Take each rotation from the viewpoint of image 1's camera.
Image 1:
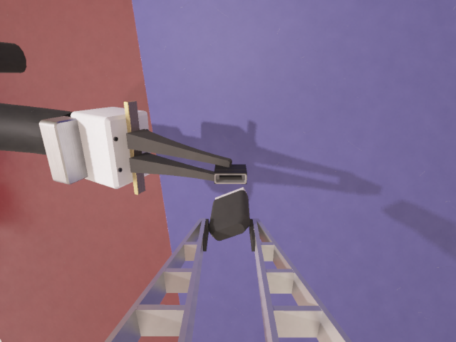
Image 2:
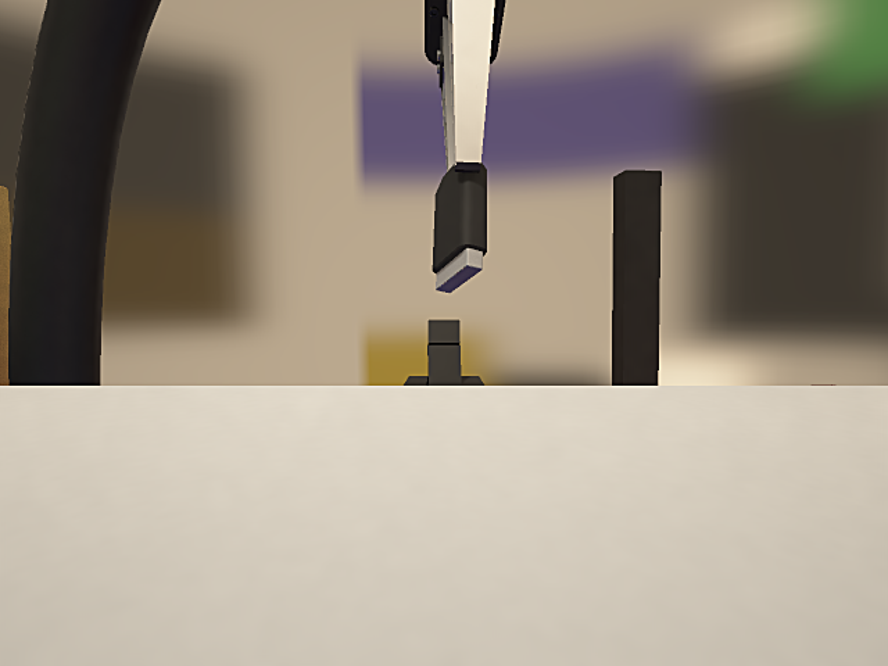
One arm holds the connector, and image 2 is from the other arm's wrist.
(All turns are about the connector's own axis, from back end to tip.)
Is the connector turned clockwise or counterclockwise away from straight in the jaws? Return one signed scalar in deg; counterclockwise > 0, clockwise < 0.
24
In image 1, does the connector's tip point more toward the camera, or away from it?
Away
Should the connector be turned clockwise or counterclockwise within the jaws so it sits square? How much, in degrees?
24 degrees clockwise
